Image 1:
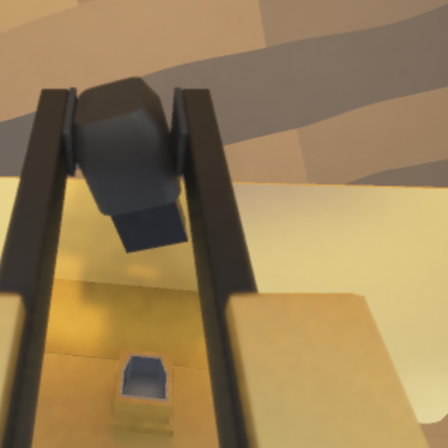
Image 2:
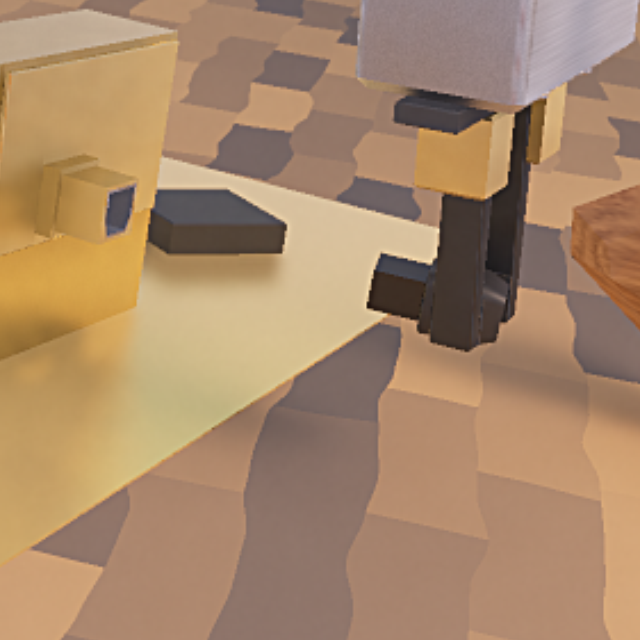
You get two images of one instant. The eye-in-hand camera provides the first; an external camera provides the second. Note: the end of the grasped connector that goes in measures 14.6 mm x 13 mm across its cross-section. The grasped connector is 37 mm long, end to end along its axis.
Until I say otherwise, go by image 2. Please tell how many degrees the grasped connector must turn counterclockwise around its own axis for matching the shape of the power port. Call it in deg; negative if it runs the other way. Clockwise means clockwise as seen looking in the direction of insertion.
-6
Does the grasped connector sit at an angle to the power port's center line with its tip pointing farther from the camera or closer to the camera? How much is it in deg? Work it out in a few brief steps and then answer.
If it were straight, the grasped connector would be seen about 70° from end-on
It's seen about 87° from end-on
Its tail end leans 87 - 70 = 17° farther from the camera, so its tip points closer to the camera
Answer: 17° closer
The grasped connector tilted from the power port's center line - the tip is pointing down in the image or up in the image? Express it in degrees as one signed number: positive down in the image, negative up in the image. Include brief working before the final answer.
Tip at (372, 281)
30 mm back along its center line: (477, 307)
If it were straight, that would be at (471, 311)
The difference has a component of 5.8 px up in the image
At about 3.56 px/mm, that's 5.8 / 3.56 = 1.6 mm
Its tail end leans asin(1.6 / 30) = 3° that way, so its tip points down in the image
Answer: 3
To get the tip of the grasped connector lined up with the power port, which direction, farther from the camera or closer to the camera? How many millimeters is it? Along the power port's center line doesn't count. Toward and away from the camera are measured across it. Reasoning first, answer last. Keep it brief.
Image 2: tip at (372, 281), power port at (119, 211)
Image 1: tip at (156, 227), power port at (144, 376)
Let g be the gap along the axis, d the offset away from image 2's camera, and s the offset downward in image 2
s ≈ -1.6 mm
In image 2 it looks 75.5 mm out along the axis: 0.89 g + 0.46 d = 75.5
In image 1 it looks 0.0 mm across the axis (right is positive): -0.96 d + 0.28 s = 0.0
Solving: g = 85.1 mm, d = -0.5 mm
Answer: 0.5 mm farther
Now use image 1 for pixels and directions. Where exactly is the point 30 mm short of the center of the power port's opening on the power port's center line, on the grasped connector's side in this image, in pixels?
(147, 335)
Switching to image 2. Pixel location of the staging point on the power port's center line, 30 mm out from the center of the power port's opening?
(204, 236)
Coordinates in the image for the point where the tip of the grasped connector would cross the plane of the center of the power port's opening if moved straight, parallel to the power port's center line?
(119, 206)
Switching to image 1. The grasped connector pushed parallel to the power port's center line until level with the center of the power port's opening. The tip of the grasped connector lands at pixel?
(144, 381)
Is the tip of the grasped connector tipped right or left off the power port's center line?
right
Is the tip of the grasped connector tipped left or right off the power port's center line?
right
